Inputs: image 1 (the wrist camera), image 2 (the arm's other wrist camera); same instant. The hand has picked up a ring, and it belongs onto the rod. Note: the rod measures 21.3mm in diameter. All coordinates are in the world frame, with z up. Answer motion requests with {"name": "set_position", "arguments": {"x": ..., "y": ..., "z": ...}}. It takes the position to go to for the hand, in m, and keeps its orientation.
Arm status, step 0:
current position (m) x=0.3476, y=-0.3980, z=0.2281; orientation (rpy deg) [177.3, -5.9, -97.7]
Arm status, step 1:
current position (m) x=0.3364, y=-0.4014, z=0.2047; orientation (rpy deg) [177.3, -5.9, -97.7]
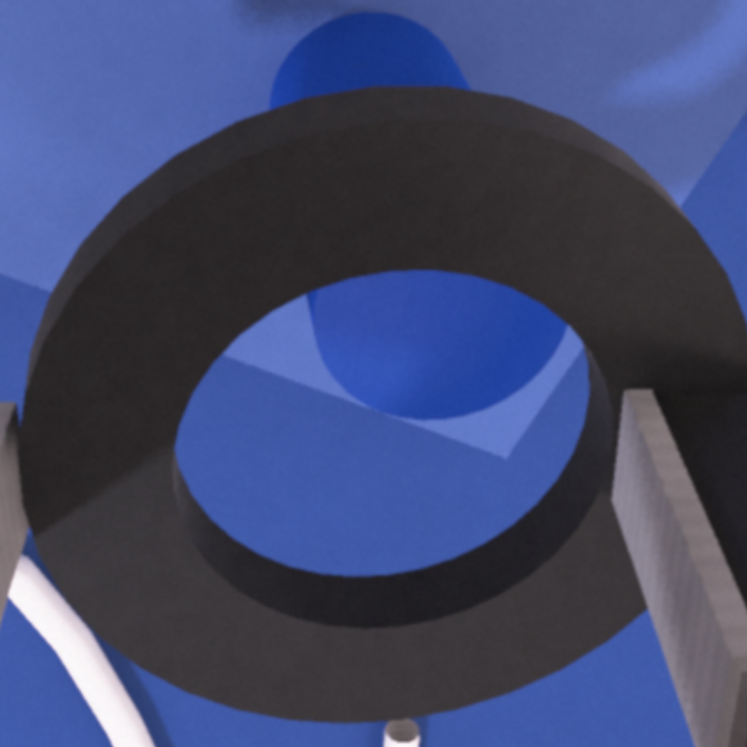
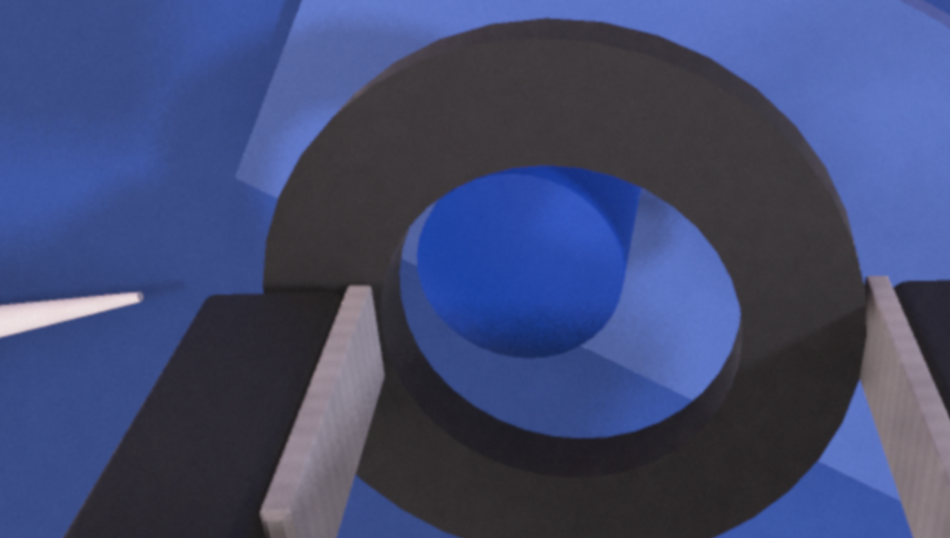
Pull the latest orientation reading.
[177.3, -5.9, -97.7]

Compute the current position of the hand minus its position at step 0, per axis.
x=-0.0112, y=-0.0034, z=-0.0234

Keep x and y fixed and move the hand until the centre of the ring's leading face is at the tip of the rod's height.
{"name": "set_position", "arguments": {"x": 0.3364, "y": -0.4014, "z": 0.1947}}
